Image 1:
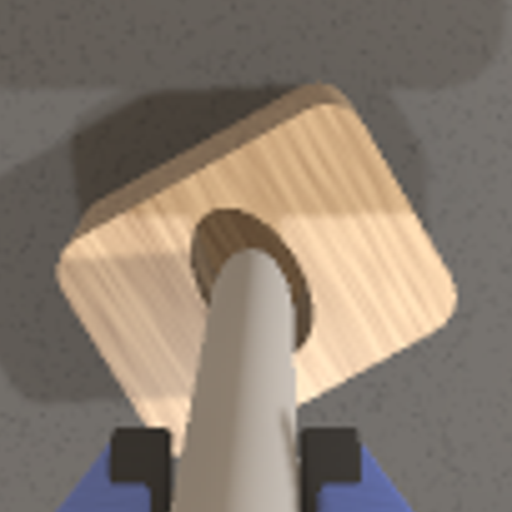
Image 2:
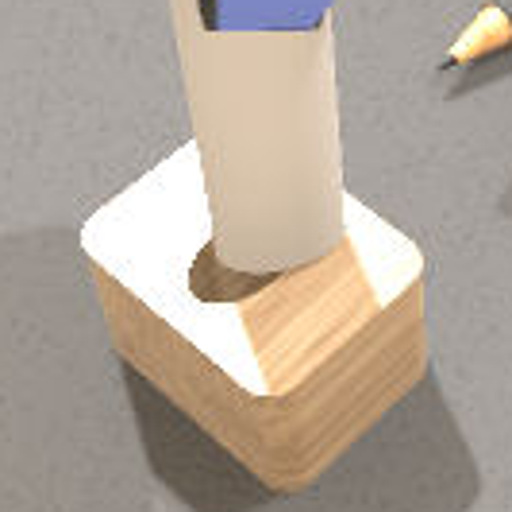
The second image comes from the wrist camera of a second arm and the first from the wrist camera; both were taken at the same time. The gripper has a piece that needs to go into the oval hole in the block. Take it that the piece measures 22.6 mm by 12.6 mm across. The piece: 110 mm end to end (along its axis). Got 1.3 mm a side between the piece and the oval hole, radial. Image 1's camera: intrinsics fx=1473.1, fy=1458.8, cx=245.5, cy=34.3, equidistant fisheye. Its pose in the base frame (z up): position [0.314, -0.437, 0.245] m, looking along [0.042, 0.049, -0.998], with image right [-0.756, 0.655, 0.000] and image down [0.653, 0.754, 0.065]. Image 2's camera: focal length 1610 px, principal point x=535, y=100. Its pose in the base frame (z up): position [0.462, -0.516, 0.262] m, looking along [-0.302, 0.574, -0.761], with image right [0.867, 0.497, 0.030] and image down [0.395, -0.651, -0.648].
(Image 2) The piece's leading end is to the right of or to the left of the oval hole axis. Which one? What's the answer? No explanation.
Right

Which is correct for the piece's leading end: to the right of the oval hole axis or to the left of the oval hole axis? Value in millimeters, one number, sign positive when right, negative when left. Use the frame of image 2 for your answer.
5.6

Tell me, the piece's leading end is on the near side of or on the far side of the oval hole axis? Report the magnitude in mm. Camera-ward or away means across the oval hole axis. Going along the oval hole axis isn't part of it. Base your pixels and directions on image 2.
Far side, 0.4 mm

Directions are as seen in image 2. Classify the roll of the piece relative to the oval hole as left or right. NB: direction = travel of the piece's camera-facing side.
Left
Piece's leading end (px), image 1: x=250, y=322
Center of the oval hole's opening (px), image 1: x=252, y=283
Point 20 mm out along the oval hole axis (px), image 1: x=252, y=317
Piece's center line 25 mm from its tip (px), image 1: x=246, y=373
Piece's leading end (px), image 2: x=281, y=239
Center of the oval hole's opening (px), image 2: x=250, y=252
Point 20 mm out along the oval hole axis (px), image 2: x=237, y=180
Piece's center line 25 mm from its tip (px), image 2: x=270, y=150
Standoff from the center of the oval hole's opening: 1.6 mm
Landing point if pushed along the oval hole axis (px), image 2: x=282, y=244
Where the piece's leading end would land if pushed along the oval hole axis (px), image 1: x=250, y=319

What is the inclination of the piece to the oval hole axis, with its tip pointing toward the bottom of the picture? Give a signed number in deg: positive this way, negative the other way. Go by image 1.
-0.7

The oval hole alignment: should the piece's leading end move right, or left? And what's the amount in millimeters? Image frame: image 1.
Right, 0.2 mm
